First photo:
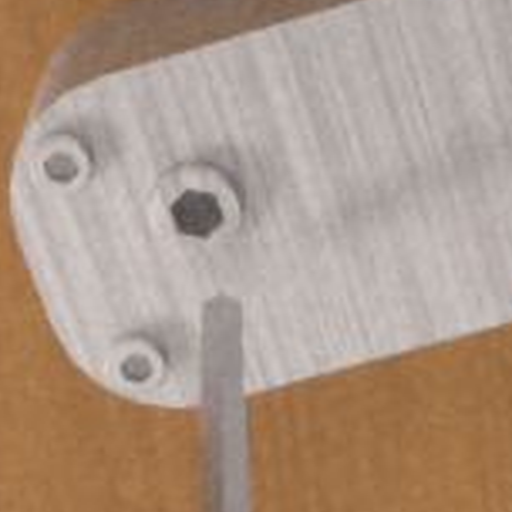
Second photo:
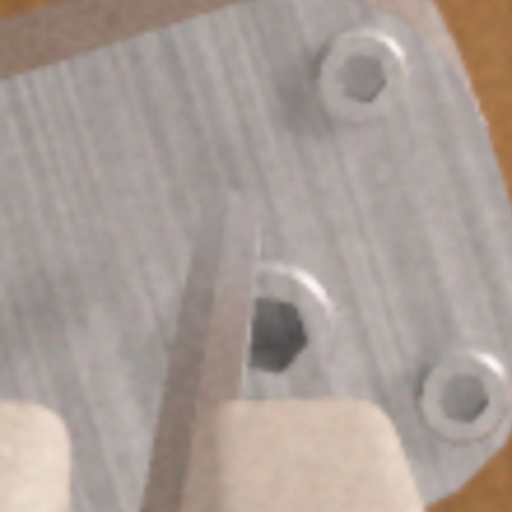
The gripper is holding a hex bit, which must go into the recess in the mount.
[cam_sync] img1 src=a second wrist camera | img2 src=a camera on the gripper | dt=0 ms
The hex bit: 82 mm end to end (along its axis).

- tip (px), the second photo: (231, 222)
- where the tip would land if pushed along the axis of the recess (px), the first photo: (222, 295)
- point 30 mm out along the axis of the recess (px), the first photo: (178, 392)

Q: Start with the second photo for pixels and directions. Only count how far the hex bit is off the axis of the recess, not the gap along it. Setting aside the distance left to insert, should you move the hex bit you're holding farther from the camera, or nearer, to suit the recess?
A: Farther
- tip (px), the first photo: (221, 312)
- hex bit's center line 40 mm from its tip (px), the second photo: (193, 467)
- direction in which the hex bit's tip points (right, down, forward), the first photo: [-0.02, -0.41, 0.91]
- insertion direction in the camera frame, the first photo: [0.02, -0.38, 0.92]
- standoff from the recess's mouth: 3.2 mm
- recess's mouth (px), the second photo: (268, 335)

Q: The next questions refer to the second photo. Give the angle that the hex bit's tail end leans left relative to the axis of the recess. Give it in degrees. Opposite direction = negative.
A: 2

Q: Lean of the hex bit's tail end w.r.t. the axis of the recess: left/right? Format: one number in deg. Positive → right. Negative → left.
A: -2
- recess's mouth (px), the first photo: (197, 213)
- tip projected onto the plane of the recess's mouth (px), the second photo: (231, 206)

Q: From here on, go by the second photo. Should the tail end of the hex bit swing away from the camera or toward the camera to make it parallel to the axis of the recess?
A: away

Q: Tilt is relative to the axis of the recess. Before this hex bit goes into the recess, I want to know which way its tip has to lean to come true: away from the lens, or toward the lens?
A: Toward the lens

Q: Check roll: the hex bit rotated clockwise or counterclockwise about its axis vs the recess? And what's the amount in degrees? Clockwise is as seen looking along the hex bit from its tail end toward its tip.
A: clockwise, 18 deg

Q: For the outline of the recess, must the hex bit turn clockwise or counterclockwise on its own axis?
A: counterclockwise

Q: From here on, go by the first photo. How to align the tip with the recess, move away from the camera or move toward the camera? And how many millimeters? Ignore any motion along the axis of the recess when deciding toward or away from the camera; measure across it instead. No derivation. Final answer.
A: toward, 6.6 mm

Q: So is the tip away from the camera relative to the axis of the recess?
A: yes
